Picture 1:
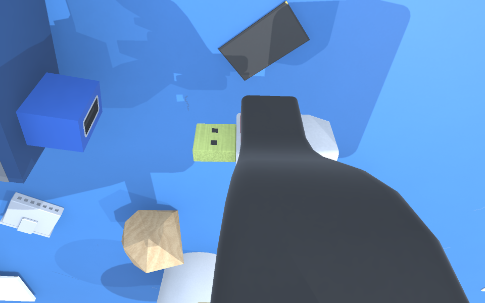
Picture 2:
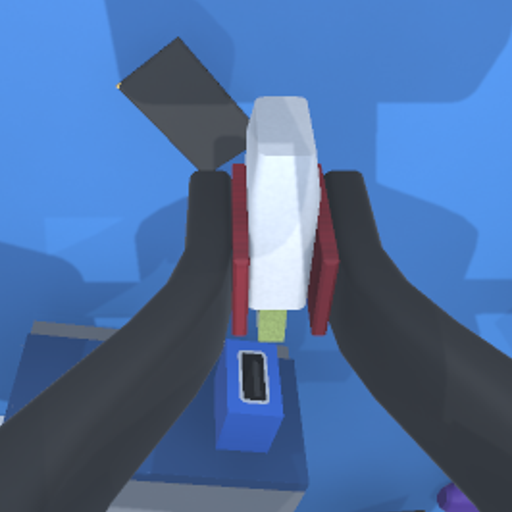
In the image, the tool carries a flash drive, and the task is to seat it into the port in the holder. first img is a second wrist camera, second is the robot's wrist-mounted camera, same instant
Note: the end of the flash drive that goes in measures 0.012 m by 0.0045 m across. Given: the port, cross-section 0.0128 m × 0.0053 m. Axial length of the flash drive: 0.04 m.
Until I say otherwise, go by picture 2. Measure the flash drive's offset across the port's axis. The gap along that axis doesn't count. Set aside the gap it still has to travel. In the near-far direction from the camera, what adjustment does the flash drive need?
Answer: Move it farther from the camera.
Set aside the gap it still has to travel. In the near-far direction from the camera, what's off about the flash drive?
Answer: It's too near the camera.
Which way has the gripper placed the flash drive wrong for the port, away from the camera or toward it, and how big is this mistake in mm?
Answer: Toward the camera, 10.8 mm.
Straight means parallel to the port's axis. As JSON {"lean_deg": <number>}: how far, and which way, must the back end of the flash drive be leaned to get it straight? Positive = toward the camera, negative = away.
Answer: {"lean_deg": -4.4}
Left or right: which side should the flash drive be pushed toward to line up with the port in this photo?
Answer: right
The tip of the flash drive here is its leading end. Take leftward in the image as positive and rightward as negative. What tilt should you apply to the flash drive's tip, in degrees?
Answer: 9.6°
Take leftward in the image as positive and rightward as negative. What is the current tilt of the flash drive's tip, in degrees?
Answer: -9.6°
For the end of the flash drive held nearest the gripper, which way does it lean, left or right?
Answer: left
